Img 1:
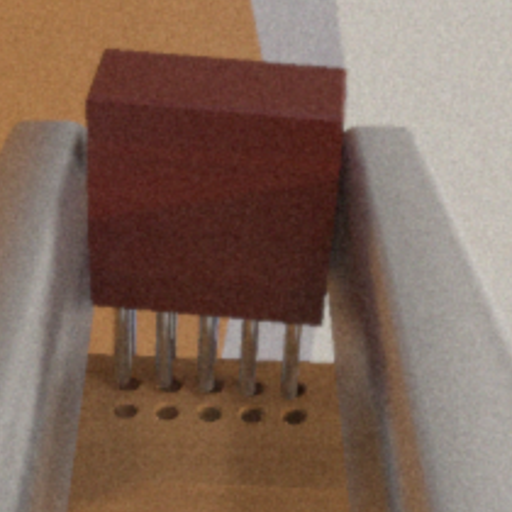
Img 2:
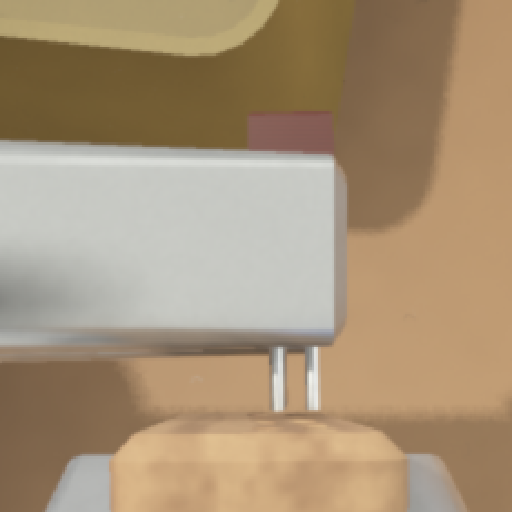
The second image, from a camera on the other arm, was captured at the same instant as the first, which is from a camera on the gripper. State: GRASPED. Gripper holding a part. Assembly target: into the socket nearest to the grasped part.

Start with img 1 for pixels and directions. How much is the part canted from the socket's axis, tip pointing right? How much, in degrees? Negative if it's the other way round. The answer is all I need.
-1

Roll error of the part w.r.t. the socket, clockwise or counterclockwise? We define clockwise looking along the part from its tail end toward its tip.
clockwise

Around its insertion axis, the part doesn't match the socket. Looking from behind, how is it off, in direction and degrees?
Clockwise by 3°

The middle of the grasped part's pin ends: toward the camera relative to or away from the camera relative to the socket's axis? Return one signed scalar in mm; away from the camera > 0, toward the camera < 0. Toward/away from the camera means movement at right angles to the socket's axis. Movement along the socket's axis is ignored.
2.3

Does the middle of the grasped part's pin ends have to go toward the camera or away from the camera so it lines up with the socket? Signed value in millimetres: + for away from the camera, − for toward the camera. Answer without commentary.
-2.3

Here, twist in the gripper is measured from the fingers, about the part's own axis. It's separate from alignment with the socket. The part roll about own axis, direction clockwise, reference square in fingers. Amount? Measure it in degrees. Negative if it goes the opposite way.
5
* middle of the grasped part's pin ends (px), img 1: [206, 373]
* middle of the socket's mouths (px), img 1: [210, 398]
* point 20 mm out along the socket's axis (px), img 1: [213, 195]
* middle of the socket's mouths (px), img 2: [275, 415]
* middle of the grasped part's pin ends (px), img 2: [296, 406]
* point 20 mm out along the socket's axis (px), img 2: [273, 217]
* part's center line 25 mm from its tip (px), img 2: [292, 157]
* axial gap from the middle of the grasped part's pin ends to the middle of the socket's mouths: 0.9 mm
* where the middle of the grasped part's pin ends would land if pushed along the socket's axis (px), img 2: [296, 415]
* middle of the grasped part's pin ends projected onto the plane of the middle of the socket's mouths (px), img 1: [206, 381]

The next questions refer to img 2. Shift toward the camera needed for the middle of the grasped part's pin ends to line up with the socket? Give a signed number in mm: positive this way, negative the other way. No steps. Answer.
0.5
